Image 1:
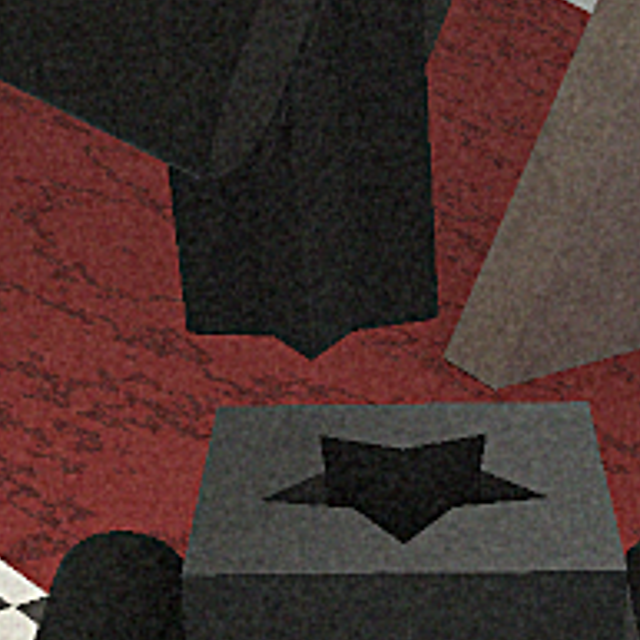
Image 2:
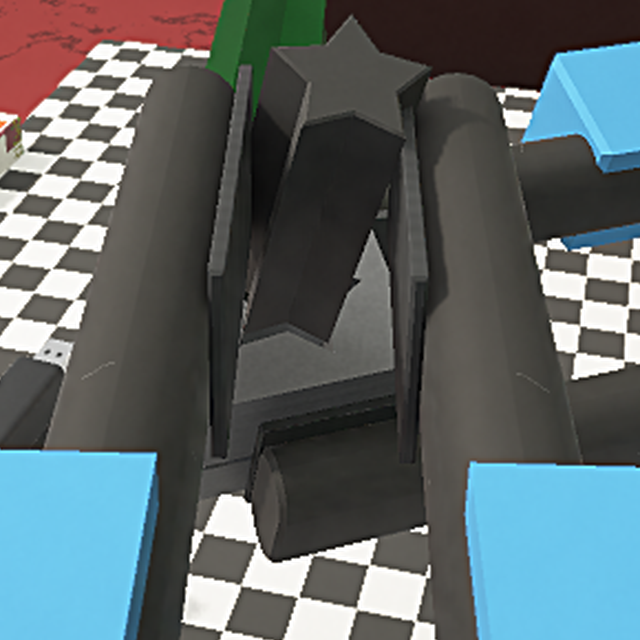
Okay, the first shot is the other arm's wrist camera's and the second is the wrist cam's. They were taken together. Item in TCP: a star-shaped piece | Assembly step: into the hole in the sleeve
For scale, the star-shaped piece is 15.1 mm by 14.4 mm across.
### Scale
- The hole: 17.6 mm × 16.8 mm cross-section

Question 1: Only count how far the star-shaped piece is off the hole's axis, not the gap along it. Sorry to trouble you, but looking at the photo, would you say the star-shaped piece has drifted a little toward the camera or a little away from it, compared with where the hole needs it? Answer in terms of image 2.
toward
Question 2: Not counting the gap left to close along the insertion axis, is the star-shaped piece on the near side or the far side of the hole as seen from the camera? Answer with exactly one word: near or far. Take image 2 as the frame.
near
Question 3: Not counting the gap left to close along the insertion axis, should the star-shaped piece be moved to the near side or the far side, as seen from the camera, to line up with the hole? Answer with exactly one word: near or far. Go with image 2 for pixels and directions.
far
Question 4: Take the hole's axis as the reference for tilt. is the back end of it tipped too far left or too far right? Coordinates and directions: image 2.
right
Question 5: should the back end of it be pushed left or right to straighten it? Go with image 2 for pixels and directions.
left
